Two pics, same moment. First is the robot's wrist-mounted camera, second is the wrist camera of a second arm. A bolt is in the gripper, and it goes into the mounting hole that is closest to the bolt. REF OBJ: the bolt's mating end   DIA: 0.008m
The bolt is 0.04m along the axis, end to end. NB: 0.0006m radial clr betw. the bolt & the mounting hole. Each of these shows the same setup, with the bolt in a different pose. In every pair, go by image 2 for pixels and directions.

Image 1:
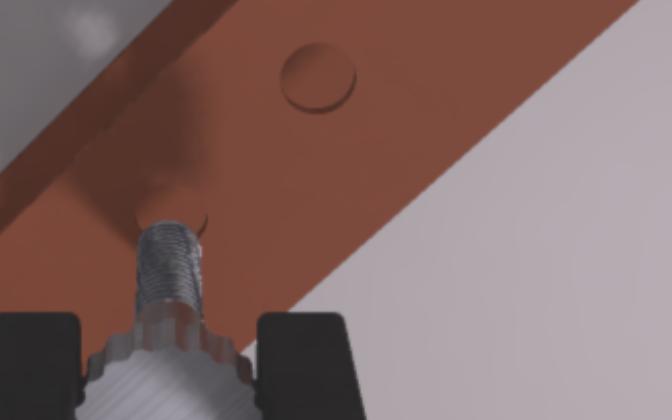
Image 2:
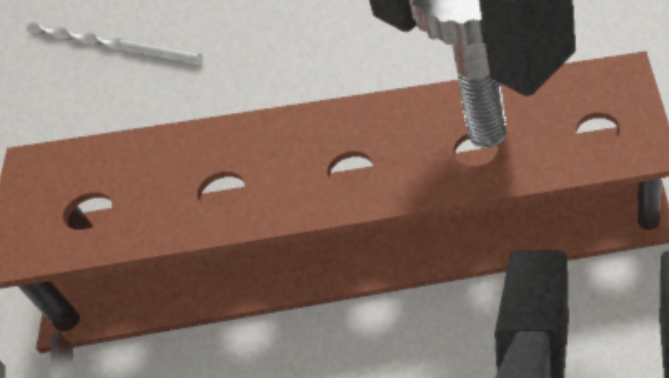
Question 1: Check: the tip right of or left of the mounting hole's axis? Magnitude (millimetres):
2.9 mm right

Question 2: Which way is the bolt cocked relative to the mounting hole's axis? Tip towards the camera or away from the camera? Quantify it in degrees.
0 deg

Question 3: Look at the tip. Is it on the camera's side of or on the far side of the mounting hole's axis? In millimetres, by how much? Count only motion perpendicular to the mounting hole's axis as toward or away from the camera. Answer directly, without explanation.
2.2 mm to the far side
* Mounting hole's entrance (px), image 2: (475, 148)
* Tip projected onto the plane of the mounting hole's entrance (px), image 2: (488, 138)

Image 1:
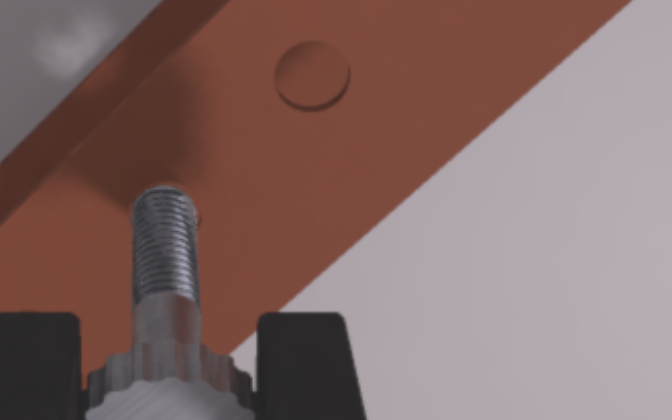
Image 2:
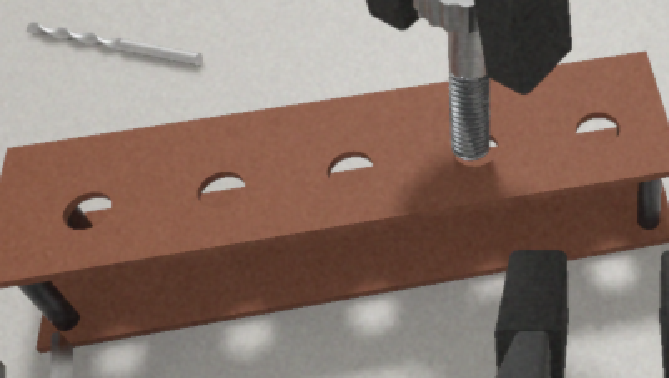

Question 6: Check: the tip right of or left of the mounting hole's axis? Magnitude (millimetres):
1.0 mm left

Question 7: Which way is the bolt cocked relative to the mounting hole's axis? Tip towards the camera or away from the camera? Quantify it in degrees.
8 deg towards

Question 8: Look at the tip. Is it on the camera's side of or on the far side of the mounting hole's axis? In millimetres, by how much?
1.2 mm to the camera's side
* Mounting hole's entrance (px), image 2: (475, 148)
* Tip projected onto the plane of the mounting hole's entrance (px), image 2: (471, 153)
